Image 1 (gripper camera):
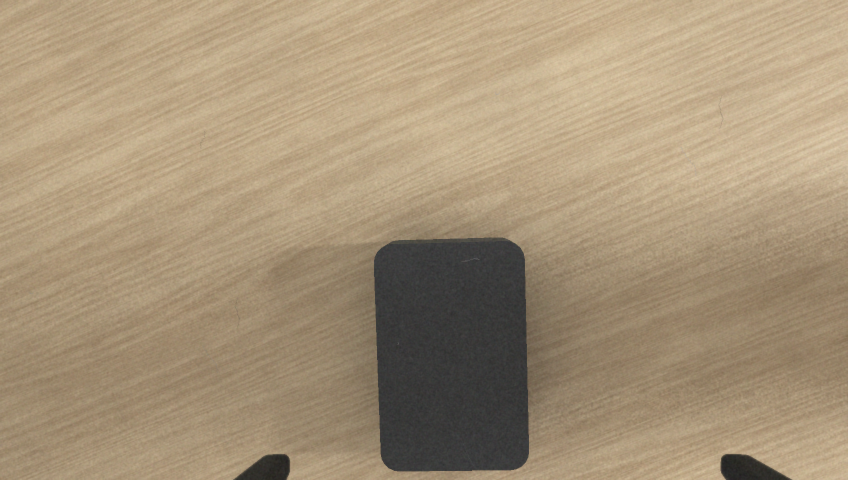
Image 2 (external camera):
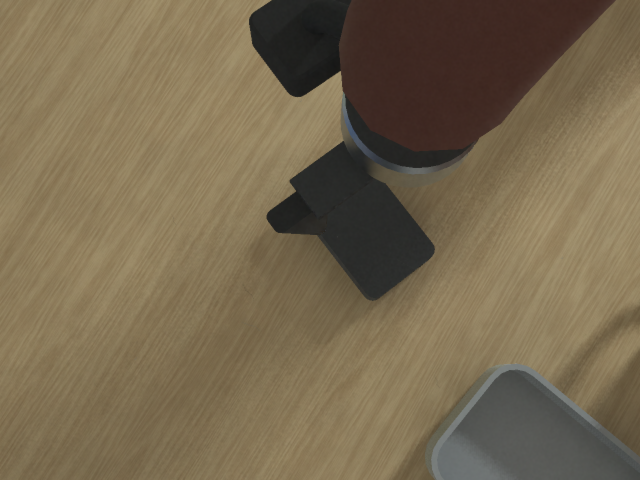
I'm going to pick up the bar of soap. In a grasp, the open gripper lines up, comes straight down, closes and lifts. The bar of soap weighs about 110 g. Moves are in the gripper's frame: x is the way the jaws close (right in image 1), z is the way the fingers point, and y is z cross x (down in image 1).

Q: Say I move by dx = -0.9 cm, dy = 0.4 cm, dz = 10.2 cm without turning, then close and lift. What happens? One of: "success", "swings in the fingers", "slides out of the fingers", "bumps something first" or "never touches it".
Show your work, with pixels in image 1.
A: Open fingertips: (337, 360) and (575, 359)
Their height above the table: 3.1 cm
Way in: clear.
Between the pads: nothing. They close 0.5 cm short of it.
Answer: never touches it
